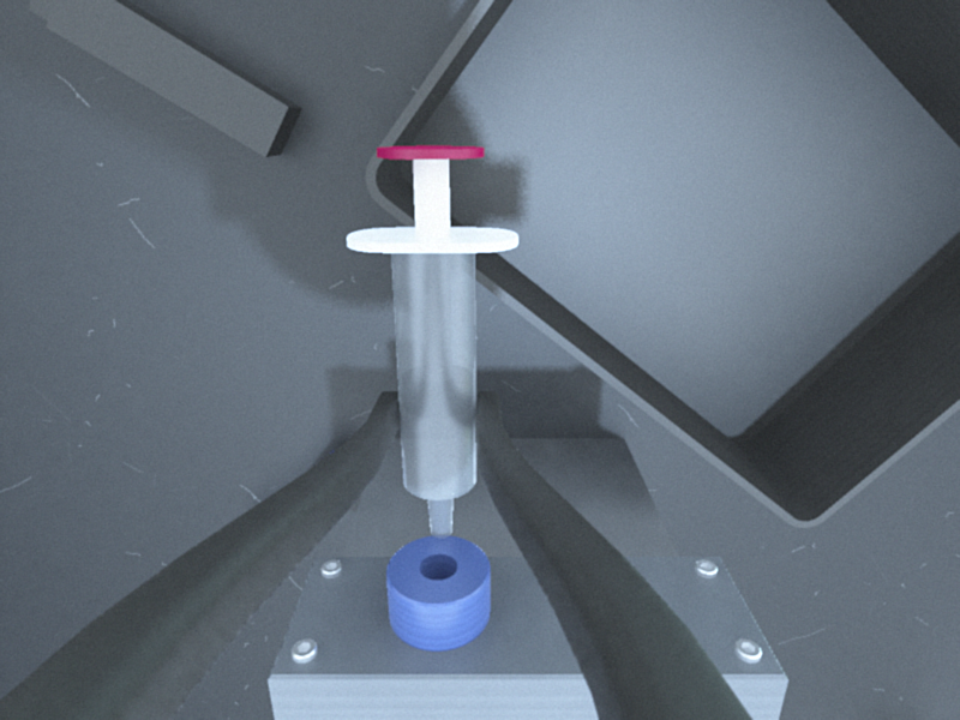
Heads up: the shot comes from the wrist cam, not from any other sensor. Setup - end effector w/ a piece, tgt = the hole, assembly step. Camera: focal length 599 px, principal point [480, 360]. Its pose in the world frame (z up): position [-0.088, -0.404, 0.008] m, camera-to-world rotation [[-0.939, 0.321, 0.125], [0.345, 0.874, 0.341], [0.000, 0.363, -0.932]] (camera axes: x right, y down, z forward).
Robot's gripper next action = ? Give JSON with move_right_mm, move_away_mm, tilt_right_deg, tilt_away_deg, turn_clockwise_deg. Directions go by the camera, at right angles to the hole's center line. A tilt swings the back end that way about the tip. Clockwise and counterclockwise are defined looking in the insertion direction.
{"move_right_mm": -0.8, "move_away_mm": -11.2, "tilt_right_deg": 0, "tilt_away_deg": 0, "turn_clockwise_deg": 0}
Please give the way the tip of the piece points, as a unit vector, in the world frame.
[0.34, 0.94, 0.00]
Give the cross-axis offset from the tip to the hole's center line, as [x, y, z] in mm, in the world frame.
[-0.1, 0.0, 11.2]
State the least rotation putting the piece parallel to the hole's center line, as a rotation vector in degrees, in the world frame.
[0, 0, 0]
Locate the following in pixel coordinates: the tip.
[441, 531]
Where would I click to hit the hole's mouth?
[438, 566]
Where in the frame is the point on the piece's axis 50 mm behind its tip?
[435, 315]
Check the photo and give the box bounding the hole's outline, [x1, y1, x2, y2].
[419, 554, 457, 580]
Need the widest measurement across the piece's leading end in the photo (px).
21 px
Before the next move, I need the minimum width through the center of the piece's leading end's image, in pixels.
13 px
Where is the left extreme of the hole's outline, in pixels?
[419, 567]
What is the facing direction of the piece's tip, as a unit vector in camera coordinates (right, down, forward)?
[0.00, 0.93, 0.36]
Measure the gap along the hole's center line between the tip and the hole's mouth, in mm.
0.2 mm
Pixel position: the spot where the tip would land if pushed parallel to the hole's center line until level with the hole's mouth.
[441, 532]
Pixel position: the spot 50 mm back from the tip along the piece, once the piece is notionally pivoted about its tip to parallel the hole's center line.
[435, 315]
